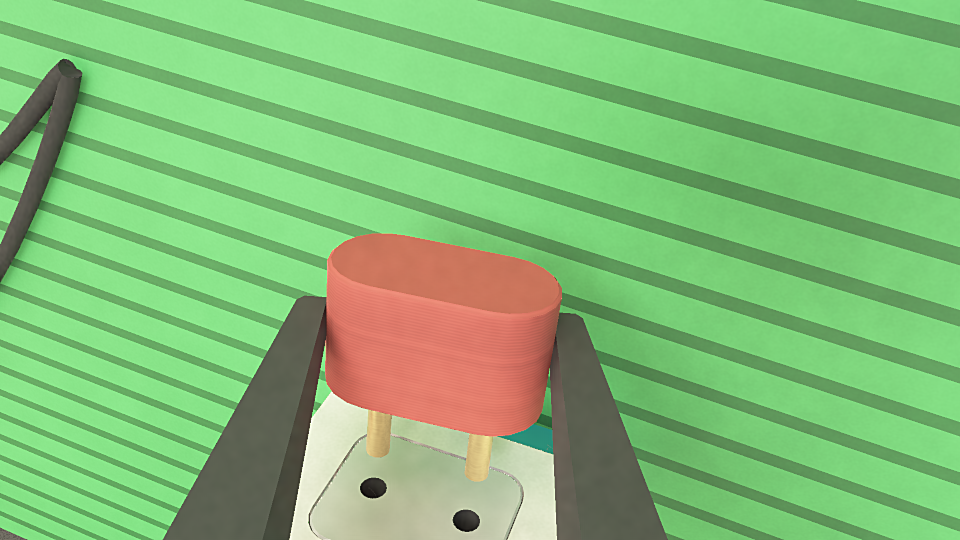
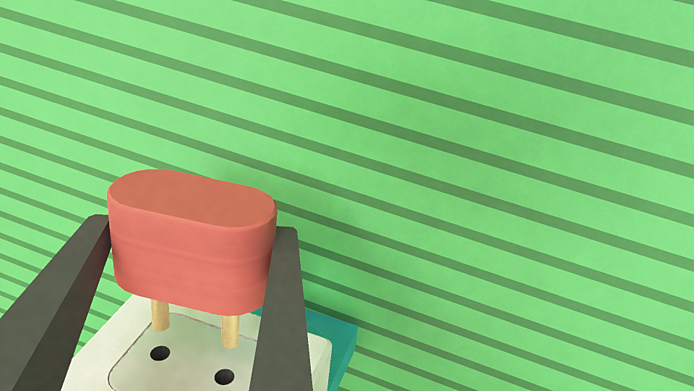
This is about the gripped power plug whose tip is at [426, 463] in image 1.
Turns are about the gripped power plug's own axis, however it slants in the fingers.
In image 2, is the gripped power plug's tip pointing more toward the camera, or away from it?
Away
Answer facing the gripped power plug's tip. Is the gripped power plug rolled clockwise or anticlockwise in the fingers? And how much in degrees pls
Anticlockwise, 13°
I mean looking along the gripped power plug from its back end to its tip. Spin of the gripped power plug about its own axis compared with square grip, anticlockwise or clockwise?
Clockwise
